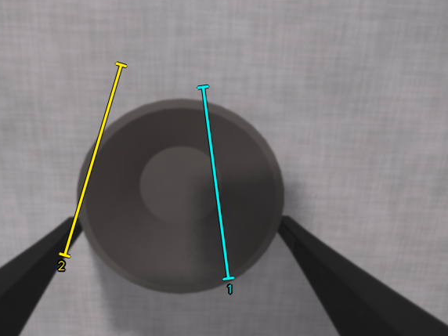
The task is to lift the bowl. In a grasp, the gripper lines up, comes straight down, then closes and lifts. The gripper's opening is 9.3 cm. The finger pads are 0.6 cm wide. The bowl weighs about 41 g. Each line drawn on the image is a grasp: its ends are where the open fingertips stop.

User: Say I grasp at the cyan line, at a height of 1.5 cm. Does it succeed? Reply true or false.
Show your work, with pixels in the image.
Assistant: Open fingertips: [203, 87] and [228, 278]
Way in: clear.
The fingers overlap it by 1.1 cm from their tips.
Width at the pads: 8.0 cm
Once gripped, the pads press on it about 20° from head-on.
Weight: about 41 g
Center of mass: [181, 191], 1.7 cm horizontally from the middle of where it's gripped
The pads can hold that.
Answer: true
